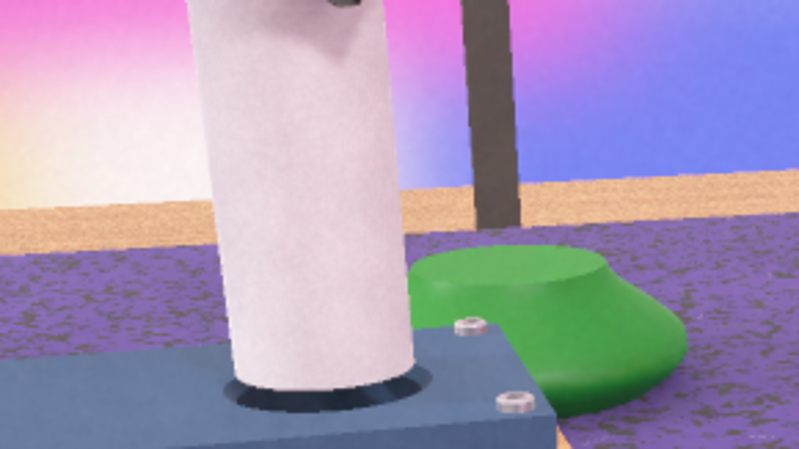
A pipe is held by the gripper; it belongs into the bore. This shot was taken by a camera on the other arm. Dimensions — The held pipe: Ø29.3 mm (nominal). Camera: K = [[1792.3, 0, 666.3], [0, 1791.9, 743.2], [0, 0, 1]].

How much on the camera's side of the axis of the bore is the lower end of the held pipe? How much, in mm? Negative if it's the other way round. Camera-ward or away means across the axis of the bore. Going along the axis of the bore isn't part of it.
-0.6
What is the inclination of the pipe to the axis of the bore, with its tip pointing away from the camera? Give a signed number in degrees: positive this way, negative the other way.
0
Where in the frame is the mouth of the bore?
x=328, y=383
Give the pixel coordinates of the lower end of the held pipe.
x=325, y=366
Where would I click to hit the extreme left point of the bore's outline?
x=235, y=390
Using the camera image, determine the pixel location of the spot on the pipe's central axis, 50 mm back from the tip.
x=290, y=44
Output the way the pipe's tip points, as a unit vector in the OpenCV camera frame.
[0.02, 0.90, 0.44]
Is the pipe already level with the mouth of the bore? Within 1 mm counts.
no
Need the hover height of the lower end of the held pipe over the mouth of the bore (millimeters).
2.7 mm
